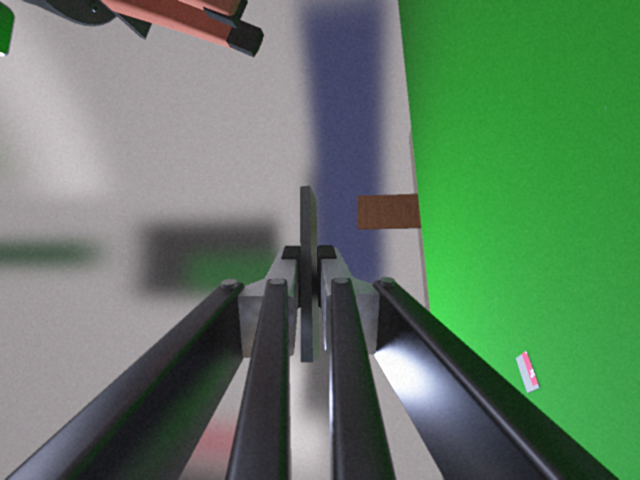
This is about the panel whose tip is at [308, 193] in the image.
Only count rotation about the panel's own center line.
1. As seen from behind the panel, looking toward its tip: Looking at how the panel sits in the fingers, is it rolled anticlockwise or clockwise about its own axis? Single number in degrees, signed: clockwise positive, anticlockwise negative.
-12
